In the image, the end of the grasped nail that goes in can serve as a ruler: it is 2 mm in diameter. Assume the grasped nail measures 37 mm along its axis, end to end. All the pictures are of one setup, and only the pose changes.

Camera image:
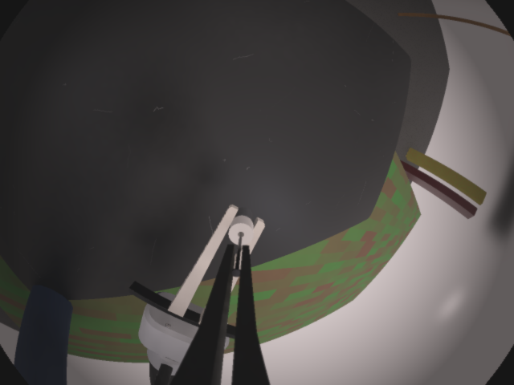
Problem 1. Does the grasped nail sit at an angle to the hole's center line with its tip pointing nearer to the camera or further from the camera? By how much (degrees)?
0°
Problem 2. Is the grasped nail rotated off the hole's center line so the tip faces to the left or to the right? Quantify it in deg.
0°
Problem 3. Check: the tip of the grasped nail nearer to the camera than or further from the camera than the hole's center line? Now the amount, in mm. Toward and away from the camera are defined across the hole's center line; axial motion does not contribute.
0.0 mm
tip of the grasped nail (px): [240, 236]
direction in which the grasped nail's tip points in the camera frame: [-0.03, -0.23, 0.97]
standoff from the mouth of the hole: 2.9 mm

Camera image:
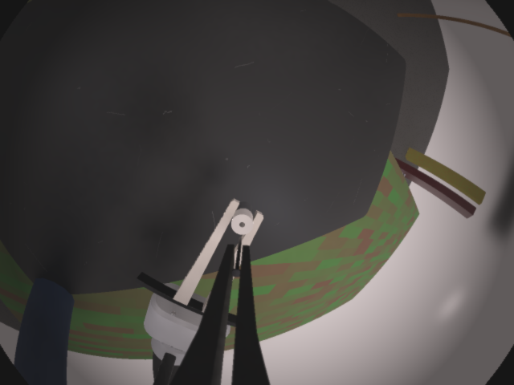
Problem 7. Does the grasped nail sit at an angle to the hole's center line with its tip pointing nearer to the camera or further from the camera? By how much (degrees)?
0°
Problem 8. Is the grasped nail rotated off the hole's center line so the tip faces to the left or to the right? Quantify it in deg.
0°
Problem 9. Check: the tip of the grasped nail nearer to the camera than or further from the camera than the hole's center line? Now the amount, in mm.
nearer, 0.1 mm
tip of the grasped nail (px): [240, 236]
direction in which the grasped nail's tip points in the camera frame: [-0.02, -0.23, 0.97]
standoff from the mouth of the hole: 18.6 mm

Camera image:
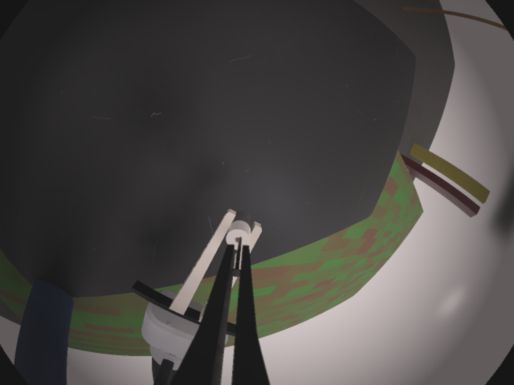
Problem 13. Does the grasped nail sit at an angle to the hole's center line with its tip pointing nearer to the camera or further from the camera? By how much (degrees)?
further, 2°
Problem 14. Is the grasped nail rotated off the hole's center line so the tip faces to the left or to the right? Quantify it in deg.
left, 1°
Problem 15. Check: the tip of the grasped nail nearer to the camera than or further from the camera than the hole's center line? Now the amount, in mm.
nearer, 5.2 mm
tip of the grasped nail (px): [240, 236]
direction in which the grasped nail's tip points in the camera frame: [-0.03, -0.23, 0.97]
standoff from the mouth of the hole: 4.3 mm

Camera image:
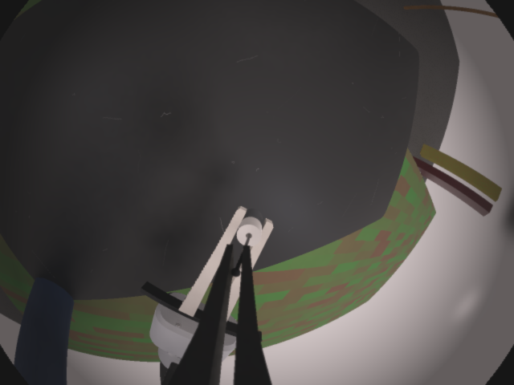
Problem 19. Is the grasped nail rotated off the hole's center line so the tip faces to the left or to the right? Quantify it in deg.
right, 4°
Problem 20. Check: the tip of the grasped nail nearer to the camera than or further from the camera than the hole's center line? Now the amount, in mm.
nearer, 1.1 mm
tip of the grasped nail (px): [249, 237]
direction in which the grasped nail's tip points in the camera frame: [0.13, -0.22, 0.97]
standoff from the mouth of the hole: 3.9 mm

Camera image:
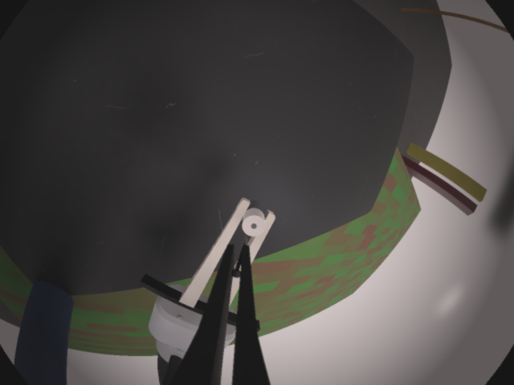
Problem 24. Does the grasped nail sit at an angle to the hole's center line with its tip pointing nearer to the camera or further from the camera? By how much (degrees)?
0°
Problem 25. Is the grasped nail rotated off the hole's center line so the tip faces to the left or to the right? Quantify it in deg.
right, 6°
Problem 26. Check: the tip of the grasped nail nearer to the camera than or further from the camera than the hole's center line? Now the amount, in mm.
further, 1.2 mm
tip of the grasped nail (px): [246, 235]
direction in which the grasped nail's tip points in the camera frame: [0.08, -0.26, 0.96]
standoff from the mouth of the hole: 11.3 mm

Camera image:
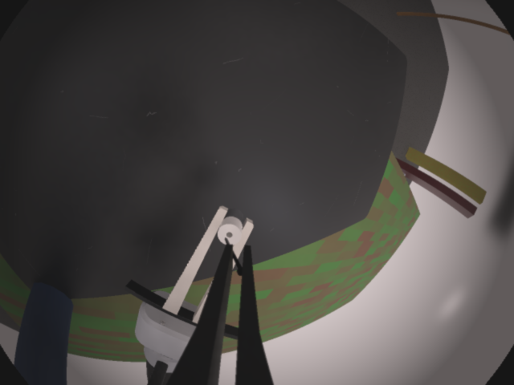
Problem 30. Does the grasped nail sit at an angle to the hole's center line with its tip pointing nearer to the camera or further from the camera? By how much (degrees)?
further, 6°
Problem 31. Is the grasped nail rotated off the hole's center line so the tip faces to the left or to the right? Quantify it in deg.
left, 18°
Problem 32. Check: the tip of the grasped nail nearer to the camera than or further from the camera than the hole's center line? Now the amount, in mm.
nearer, 1.4 mm
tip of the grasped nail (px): [225, 237]
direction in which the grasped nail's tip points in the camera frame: [-0.35, -0.21, 0.91]
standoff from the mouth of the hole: 7.4 mm

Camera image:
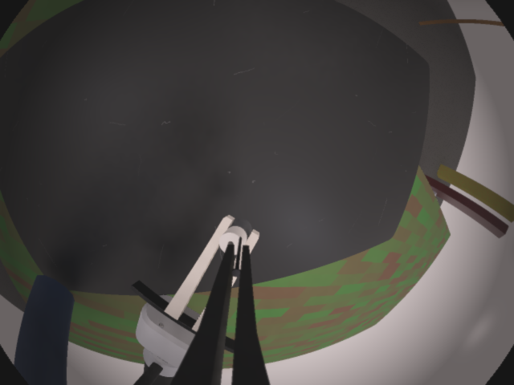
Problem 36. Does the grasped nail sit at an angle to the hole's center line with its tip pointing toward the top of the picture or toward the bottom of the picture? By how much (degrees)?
up, 6°
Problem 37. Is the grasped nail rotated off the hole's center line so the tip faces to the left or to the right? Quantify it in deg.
left, 10°
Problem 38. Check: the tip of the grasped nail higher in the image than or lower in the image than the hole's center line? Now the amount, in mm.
higher, 5.8 mm
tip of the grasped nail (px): [240, 236]
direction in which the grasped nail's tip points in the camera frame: [-0.03, -0.23, 0.97]
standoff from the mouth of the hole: 0.2 mm

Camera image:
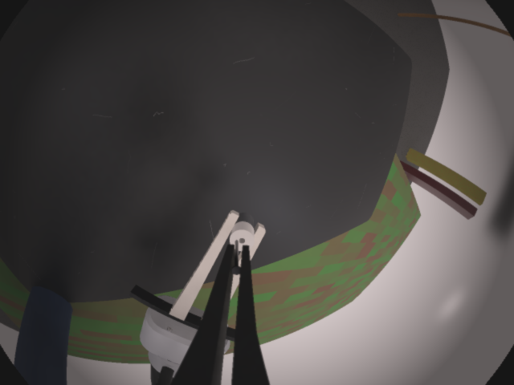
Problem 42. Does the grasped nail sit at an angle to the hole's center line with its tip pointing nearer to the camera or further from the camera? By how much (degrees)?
further, 6°
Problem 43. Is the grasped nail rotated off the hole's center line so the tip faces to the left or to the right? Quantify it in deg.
left, 3°
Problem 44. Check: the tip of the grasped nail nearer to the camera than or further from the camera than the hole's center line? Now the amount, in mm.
nearer, 1.3 mm
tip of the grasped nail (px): [236, 239]
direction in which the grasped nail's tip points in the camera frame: [-0.10, -0.13, 0.99]
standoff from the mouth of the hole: 2.0 mm
